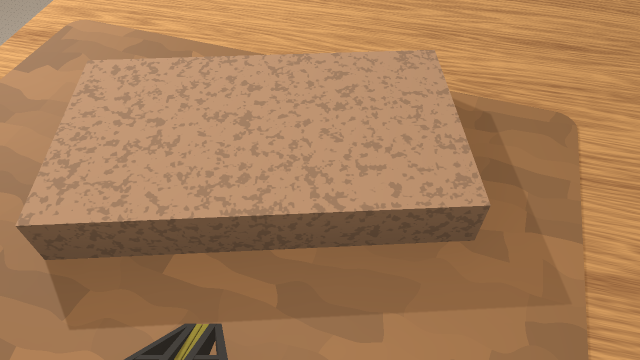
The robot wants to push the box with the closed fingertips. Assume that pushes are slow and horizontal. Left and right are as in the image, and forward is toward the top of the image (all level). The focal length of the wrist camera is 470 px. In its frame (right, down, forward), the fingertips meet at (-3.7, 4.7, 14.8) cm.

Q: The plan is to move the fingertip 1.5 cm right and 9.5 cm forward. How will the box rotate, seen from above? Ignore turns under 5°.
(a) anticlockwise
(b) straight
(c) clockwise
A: b

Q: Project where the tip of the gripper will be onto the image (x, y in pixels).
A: (271, 122)

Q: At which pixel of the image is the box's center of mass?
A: (263, 142)

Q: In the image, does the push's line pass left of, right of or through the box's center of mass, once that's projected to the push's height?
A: Through it

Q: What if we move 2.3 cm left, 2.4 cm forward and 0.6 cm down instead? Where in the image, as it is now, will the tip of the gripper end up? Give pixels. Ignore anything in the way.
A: (154, 271)
